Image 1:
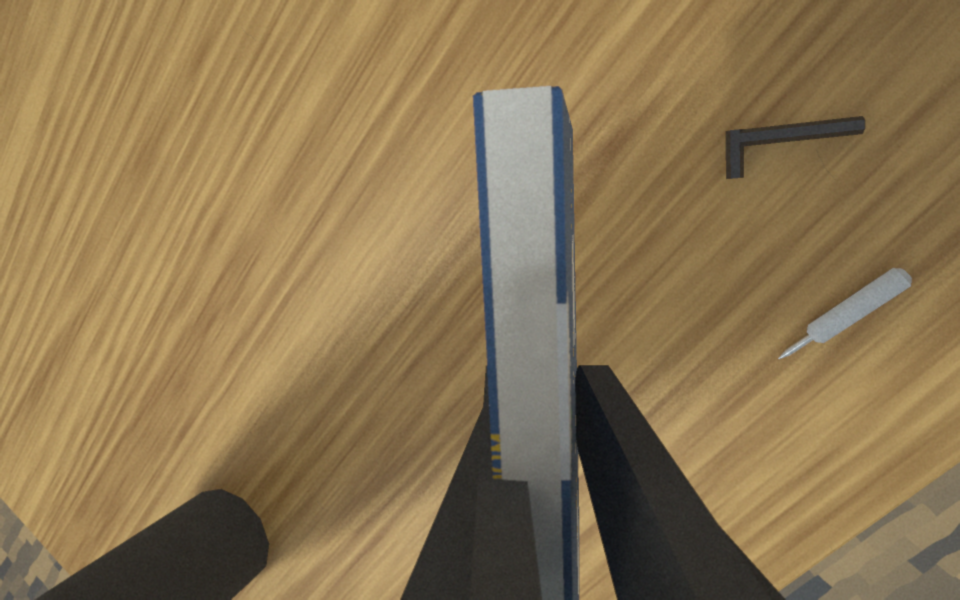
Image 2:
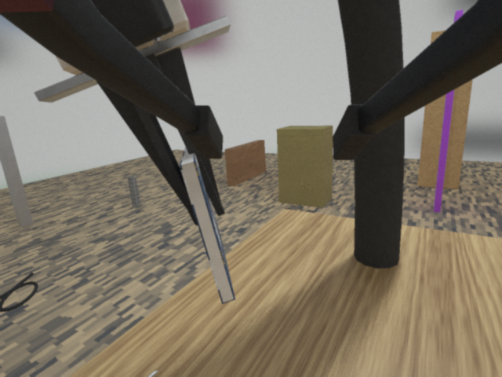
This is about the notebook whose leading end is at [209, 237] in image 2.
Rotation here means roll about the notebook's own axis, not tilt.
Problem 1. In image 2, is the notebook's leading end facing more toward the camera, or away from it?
Toward
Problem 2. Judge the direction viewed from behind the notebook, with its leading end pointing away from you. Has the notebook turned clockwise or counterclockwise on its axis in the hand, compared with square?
Counterclockwise
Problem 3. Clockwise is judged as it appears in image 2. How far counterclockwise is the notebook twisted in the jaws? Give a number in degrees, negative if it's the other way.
-8
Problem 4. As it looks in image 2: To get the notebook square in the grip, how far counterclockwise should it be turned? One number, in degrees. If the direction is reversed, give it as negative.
8
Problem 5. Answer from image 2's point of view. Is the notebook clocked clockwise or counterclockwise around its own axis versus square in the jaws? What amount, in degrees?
8 deg clockwise
